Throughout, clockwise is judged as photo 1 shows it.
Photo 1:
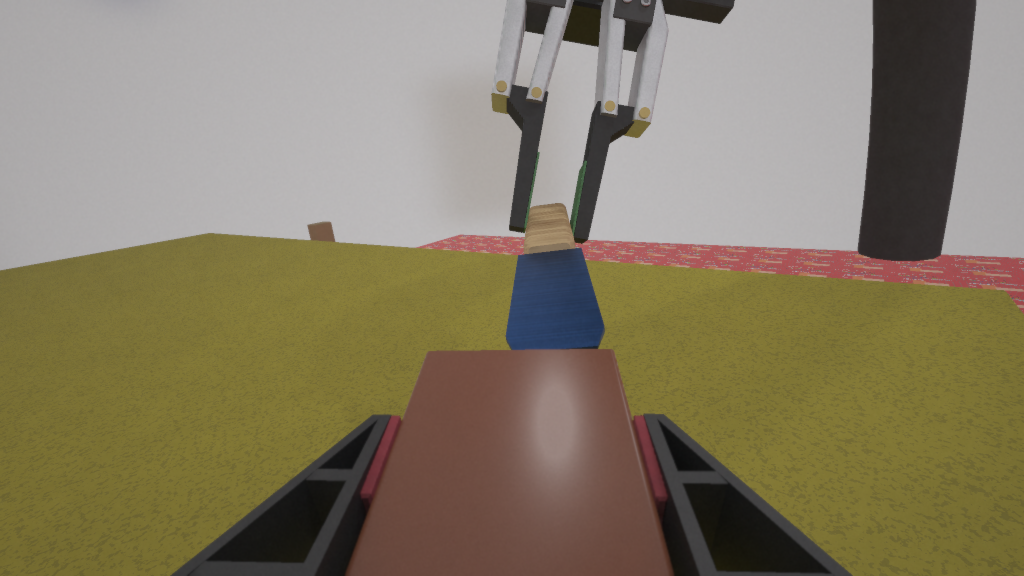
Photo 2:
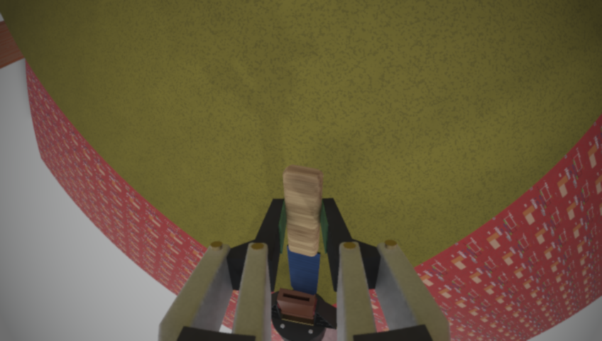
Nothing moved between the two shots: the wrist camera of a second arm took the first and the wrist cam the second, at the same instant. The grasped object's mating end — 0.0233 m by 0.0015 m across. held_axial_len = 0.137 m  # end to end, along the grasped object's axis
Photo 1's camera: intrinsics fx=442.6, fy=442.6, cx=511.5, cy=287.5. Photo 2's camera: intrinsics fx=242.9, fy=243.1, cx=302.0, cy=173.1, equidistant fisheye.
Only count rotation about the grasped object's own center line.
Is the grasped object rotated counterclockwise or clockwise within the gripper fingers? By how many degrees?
18° counterclockwise

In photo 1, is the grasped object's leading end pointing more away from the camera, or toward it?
Toward
